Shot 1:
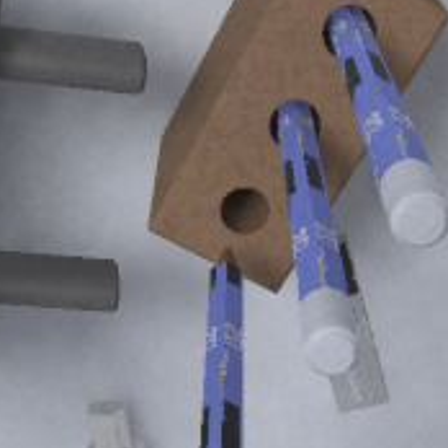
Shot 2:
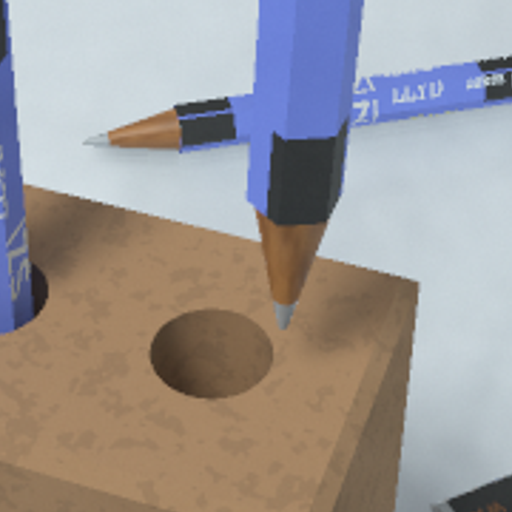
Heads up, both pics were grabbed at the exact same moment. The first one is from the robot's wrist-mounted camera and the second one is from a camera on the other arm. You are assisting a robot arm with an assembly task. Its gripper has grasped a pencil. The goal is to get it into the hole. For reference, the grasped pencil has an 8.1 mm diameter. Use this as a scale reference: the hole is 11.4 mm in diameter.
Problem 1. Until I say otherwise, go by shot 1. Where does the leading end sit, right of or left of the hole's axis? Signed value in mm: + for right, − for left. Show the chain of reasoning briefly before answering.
Leading end at [227, 246], hole at [244, 211]
Gap along the axis ≈ 6.4 mm
Pushed straight in, it lands at [227, 234]
Its miss has a component of 17.5 px left
Scale that way ≈ 4.38 px/mm
Offset = 17.5 / 4.38 = 4.0 mm
Answer: -4.0

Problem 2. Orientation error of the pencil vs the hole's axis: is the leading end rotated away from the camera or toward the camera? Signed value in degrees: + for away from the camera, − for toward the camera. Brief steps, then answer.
If it were straight, the pencil would be seen about 24° from end-on
It's seen about 26° from end-on
Its back end leans 26 - 24 = 2° away from the camera, so its leading end points toward the camera
Answer: -2

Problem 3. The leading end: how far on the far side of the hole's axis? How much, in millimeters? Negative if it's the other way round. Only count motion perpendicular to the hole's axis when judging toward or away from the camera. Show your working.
Shot 1: leading end at [227, 246], hole at [244, 211]
Shot 2: leading end at [282, 326], hole at [211, 352]
Let g be the gap along the axis, d the offset away from shot 1's camera, and s the offset to the right in shot 1
s ≈ -4.0 mm
In shot 1 it looks 7.6 mm out along the axis: 0.38 g + 0.92 d + 0.02 s = 7.6
In shot 2 it looks 2.3 mm out along the axis: 0.69 g + 0.13 d + 0.71 s = 2.3
Solving: g = 6.4 mm, d = 5.7 mm
Answer: 5.7

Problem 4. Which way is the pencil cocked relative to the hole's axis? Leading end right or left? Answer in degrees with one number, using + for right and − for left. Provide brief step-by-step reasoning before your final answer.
Leading end at [227, 246]
50 mm back along its center line: [224, 363]
If it were straight, that would be at [227, 357]
The difference has a component of 3.9 px left
At about 5.37 px/mm, that's 3.9 / 5.37 = 0.7 mm
Its back end leans asin(0.7 / 50) = 1° that way, so its leading end points right
Answer: 1
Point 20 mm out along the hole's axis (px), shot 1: [246, 247]
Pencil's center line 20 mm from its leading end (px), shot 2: [298, 153]
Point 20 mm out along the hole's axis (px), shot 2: [212, 187]
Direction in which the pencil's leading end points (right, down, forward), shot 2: [-0.04, 0.78, 0.63]
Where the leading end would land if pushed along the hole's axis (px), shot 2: [280, 376]
